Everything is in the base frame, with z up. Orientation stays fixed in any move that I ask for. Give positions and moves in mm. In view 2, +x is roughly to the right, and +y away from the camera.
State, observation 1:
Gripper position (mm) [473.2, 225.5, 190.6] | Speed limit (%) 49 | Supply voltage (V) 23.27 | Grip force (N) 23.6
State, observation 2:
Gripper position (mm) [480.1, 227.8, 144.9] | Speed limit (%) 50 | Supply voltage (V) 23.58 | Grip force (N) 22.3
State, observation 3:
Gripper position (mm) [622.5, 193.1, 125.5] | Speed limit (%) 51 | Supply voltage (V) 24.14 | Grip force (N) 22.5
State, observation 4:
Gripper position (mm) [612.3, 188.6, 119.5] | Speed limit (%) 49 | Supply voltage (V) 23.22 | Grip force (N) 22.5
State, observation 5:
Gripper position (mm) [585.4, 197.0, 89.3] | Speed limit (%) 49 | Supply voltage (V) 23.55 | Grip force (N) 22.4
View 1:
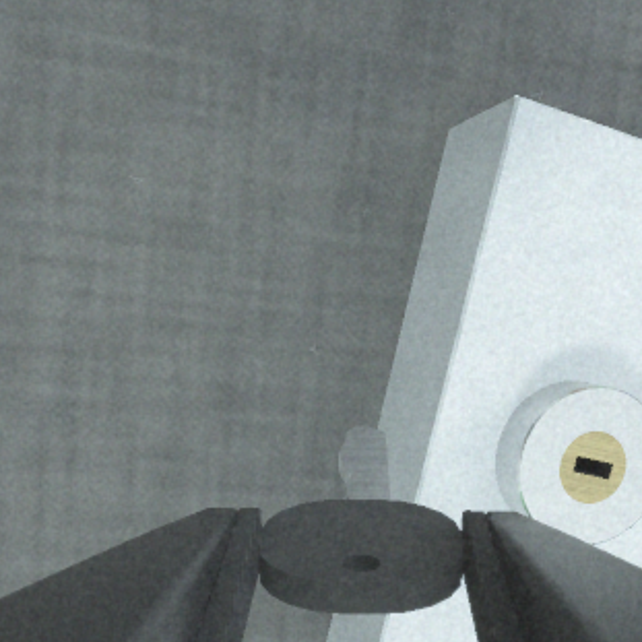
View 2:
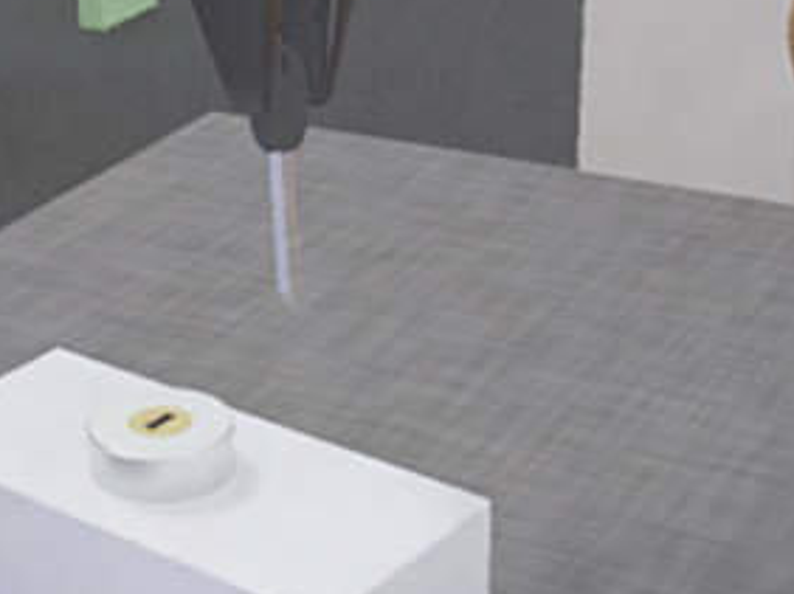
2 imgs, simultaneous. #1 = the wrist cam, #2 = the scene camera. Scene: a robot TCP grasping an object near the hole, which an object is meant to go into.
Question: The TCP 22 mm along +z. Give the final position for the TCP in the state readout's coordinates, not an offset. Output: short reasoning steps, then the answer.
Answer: Now at [585.4, 197.0, 89.3]
Move by [0.0, 0.0, 22.0]
x: 585.4 + 0.0 = 585.4
y: 197.0 + 0.0 = 197.0
z: 89.3 + 22.0 = 111.3
=> [585.4, 197.0, 111.3]
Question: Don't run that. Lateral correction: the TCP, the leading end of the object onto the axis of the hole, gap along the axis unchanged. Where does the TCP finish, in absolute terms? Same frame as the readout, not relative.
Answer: [555.7, 163.8, 89.3]
